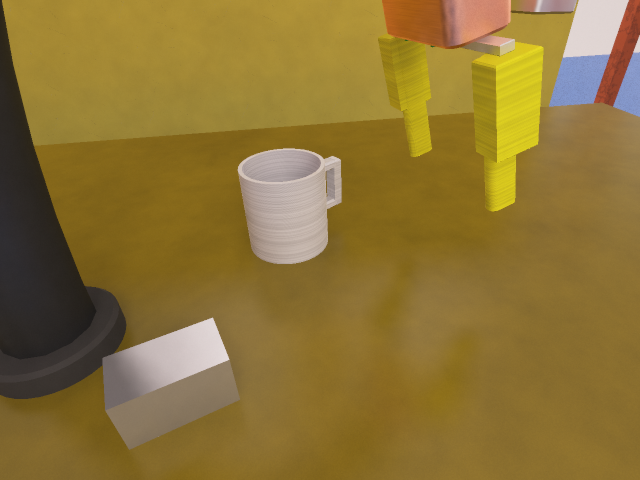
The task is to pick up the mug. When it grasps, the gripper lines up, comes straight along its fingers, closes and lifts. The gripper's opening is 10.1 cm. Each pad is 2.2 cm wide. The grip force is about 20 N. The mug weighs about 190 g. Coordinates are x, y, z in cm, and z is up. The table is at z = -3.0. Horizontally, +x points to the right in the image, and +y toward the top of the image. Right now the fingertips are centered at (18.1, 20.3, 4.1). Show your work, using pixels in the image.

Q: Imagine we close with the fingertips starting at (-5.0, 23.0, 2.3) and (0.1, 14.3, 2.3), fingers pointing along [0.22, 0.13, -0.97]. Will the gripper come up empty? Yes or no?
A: Open fingertips: (199, 189) and (235, 239)
Their height above the table: 5.3 cm
Way in: clear.
Between the pads: nothing. They close 1.7 cm to the side of it.
Answer: Yes
